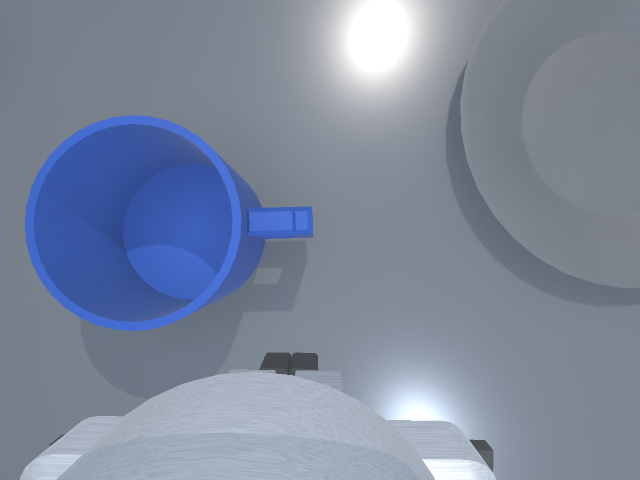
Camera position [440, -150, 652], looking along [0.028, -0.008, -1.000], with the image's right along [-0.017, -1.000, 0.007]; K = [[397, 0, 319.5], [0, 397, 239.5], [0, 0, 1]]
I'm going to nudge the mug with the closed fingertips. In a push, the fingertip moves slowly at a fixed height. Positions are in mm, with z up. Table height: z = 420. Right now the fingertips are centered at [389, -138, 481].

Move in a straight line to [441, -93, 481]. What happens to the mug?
It slides along with almost no turn.

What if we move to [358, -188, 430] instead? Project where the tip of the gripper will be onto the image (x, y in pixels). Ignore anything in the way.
[389, 398]

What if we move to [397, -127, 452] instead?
[272, 337]

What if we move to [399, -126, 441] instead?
[273, 329]

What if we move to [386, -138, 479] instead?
[291, 375]

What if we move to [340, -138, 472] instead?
[294, 476]

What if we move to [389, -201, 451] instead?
[419, 350]
